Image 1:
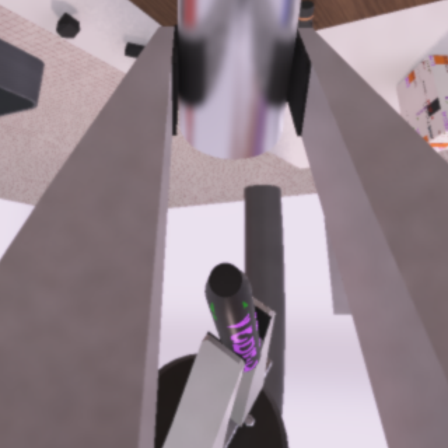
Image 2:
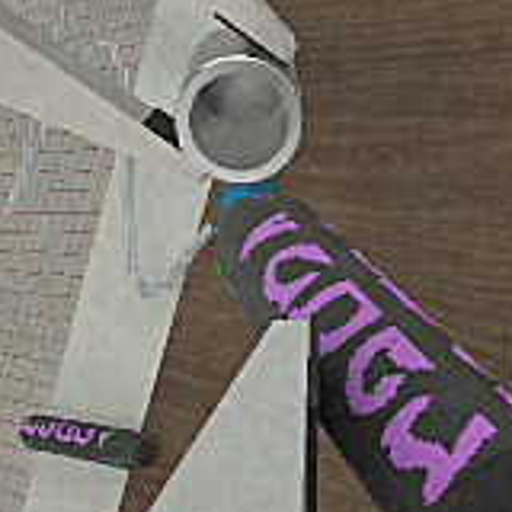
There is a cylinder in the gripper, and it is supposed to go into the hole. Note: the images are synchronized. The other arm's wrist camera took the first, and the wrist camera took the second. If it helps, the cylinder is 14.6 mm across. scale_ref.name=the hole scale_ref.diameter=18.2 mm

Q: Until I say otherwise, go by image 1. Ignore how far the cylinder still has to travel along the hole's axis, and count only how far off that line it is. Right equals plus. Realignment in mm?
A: -1.4 mm

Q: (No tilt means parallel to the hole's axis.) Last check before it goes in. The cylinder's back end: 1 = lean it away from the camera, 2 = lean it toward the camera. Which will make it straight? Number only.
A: 2

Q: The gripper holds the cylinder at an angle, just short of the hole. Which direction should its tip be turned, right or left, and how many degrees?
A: Right, 7 degrees

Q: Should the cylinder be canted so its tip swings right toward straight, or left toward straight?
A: Right

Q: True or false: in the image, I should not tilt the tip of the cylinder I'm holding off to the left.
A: True

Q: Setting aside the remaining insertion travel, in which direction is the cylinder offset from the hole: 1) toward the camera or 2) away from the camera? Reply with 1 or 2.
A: 2
